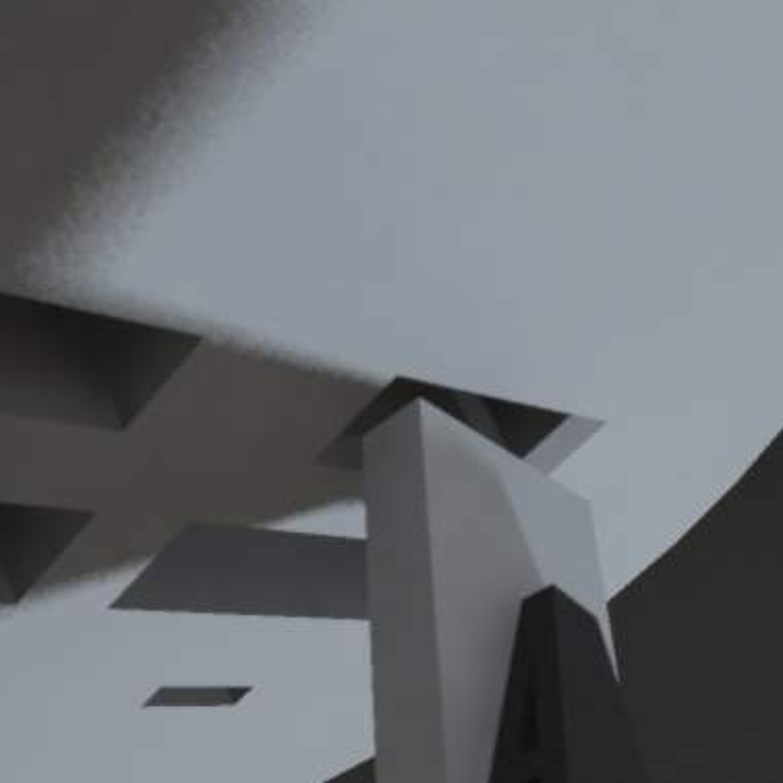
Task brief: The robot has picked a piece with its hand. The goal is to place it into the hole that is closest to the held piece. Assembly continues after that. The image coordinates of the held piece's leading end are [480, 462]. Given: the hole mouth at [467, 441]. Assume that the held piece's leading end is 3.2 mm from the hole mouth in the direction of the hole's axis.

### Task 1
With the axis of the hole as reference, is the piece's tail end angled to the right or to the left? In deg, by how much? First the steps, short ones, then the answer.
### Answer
Tip at [480, 462]
20 mm back along its center line: [501, 669]
If it were straight, that would be at [573, 668]
The difference has a component of 65.2 px to the left
At about 13.03 px/mm, that's 65.2 / 13.03 = 5.0 mm
Its tail end leans asin(5.0 / 20) = 14° that way, so its tip points to the right
=> left, 14°

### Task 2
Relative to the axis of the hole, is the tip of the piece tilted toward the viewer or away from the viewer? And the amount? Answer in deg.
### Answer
away, 11°

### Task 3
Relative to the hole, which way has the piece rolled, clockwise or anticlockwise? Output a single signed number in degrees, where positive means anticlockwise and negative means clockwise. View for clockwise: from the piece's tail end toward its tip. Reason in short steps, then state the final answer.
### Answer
Across its tip, its midline runs from [459, 475] to [501, 449]
Matched to the hole, that would run from [462, 476] to [498, 448]
So it's rolled about 6° clockwise
=> -6

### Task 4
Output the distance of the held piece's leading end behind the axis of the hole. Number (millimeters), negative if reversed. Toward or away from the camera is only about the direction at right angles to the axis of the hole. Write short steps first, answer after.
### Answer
Tip at [480, 462], hole at [467, 441]
Gap along the axis ≈ 3.2 mm
Pushed straight in, it lands at [466, 432]
Its miss has a component of 8.1 px toward the viewer
Scale that way ≈ 5.74 px/mm
Offset = 8.1 / 5.74 = 1.4 mm
=> -1.4

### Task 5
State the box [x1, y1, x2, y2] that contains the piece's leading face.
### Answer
[377, 399, 575, 519]

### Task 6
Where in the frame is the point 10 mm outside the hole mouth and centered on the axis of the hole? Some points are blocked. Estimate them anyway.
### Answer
[510, 536]
